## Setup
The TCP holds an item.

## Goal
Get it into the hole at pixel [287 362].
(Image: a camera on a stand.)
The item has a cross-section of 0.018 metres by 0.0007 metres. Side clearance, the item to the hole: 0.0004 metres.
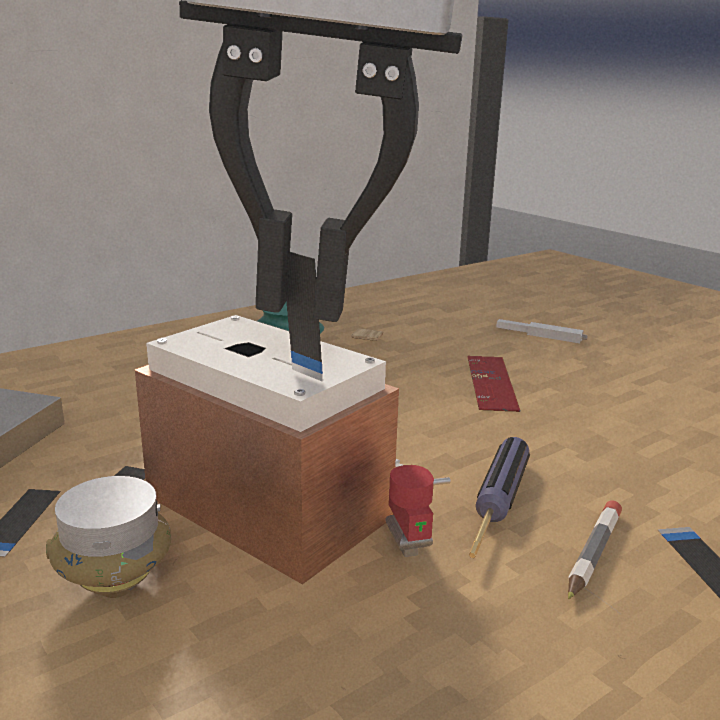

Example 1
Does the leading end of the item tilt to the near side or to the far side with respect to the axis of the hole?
Far side
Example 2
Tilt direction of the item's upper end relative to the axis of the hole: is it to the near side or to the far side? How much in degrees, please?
Near side, 8.4°
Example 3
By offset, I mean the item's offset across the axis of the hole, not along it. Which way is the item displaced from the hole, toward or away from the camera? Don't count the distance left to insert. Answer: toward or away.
toward
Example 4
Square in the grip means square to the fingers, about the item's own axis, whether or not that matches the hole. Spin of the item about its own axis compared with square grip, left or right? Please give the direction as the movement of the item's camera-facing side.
Left
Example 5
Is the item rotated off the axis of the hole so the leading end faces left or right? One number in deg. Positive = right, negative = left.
+3.8
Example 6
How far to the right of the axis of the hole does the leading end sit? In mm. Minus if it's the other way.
+9.4
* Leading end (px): (307, 375)
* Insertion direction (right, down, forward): [-0.02, 0.93, 0.37]
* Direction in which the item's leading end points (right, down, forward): [0.03, 0.86, 0.51]
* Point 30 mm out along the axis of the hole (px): (286, 302)
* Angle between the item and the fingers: 8.2°
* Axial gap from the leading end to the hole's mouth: 1.4 mm
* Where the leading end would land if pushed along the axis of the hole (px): (307, 378)
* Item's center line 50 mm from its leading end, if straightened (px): (307, 267)
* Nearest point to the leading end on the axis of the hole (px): (287, 360)
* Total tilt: 9.2°
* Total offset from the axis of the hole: 21.0 mm
